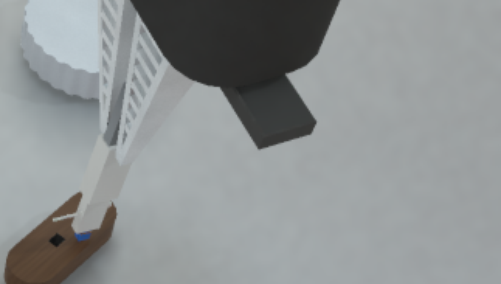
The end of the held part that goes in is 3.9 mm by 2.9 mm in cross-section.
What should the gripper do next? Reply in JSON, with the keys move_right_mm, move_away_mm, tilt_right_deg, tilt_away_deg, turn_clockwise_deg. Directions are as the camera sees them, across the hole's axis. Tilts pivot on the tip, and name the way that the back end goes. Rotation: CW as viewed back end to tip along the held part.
{"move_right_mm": -7.6, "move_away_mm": -2.8, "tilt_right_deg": -5, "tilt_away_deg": -3, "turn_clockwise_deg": -24}
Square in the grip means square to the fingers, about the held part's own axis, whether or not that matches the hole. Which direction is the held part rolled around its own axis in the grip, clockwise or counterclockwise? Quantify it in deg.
Unclear from this view: somewhere between 26° clockwise and 12° counterclockwise. A closer look or another angle would help.
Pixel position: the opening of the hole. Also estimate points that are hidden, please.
(56, 240)
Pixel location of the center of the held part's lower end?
(81, 236)
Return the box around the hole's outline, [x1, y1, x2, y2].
[48, 233, 65, 246]
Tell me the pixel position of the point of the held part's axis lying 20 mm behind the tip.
(96, 198)
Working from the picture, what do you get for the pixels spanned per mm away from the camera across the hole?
2.4
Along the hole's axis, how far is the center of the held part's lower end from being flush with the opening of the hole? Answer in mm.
1 mm
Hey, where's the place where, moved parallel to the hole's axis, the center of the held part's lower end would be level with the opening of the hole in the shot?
(81, 238)
